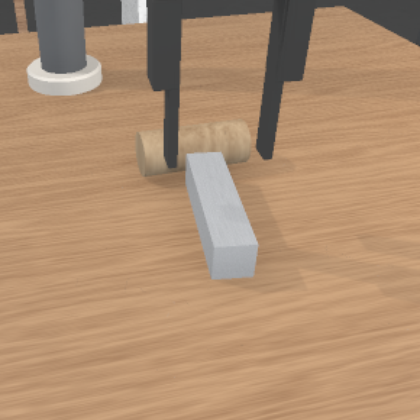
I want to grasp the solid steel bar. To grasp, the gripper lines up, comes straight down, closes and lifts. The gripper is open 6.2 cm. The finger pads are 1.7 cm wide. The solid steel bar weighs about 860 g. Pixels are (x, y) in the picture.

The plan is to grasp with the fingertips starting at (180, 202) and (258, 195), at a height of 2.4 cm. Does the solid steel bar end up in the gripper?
Yes
